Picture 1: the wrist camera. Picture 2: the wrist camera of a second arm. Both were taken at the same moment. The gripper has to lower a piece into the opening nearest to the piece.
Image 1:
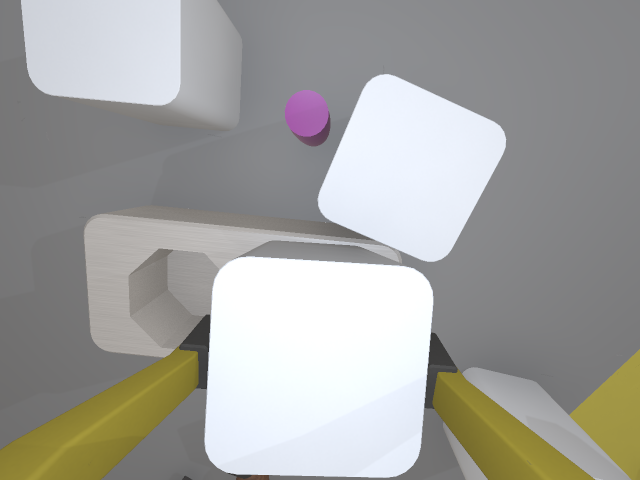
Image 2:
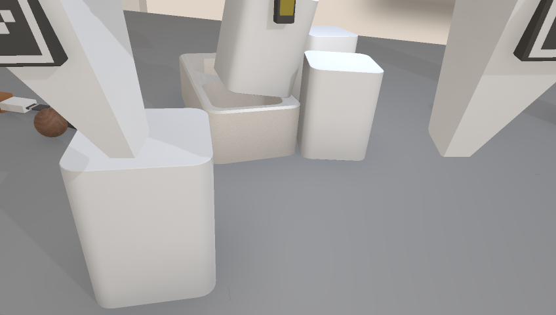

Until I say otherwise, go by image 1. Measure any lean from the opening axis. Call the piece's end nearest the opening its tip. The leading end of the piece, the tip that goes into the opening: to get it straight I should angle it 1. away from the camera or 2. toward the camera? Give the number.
2

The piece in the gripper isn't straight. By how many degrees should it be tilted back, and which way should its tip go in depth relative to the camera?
10°, tip toward the camera

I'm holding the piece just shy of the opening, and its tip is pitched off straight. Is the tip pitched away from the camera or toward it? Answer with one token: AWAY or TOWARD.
AWAY

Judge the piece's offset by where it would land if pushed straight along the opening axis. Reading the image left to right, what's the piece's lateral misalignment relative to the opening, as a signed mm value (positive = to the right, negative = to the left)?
-8.4 mm

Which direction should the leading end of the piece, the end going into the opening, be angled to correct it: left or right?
right

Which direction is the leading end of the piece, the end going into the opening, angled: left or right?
left

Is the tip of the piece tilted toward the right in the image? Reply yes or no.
no

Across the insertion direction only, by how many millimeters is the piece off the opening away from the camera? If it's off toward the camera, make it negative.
-11.1 mm
